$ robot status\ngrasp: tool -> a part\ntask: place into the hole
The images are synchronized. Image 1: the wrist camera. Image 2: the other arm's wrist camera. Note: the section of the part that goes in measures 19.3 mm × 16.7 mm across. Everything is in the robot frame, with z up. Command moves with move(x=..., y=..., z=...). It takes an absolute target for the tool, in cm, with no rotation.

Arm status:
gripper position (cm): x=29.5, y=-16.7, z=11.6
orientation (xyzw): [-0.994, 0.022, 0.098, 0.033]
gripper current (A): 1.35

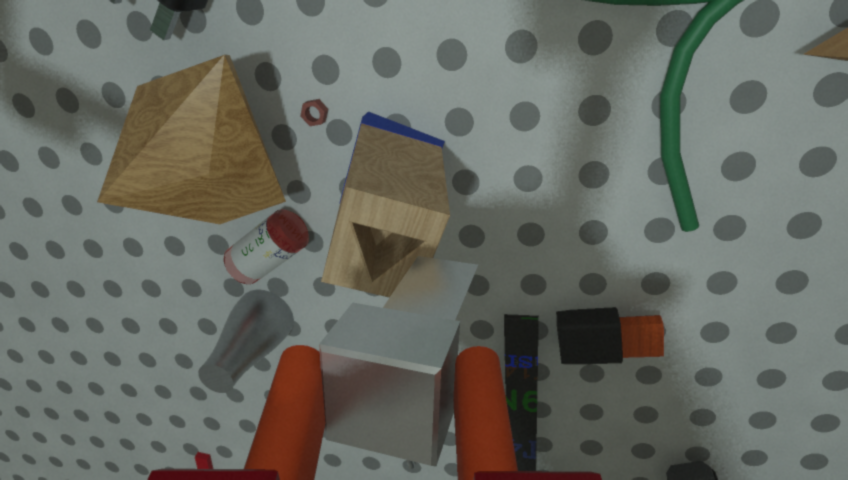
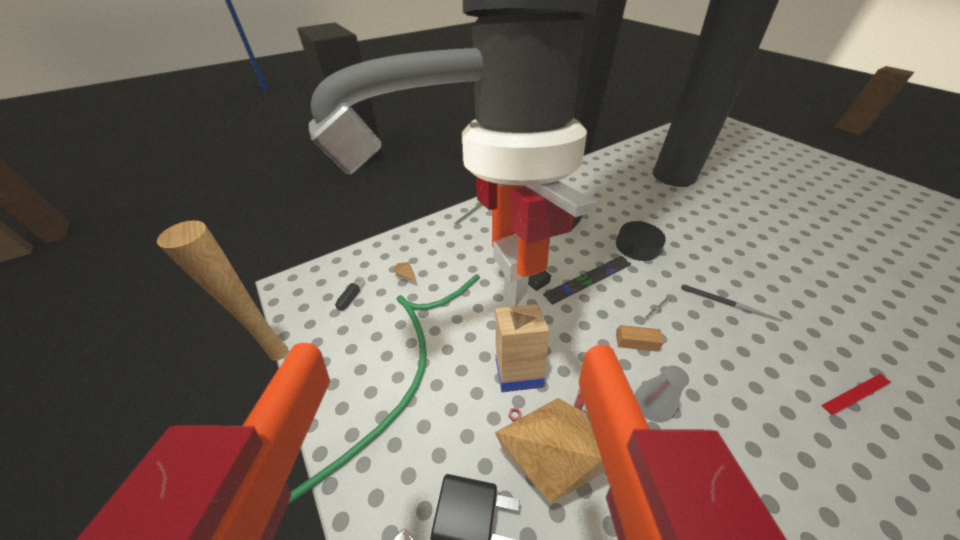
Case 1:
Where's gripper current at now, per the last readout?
1.35 A
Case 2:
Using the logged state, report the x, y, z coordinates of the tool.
x=29.5, y=-16.7, z=11.6
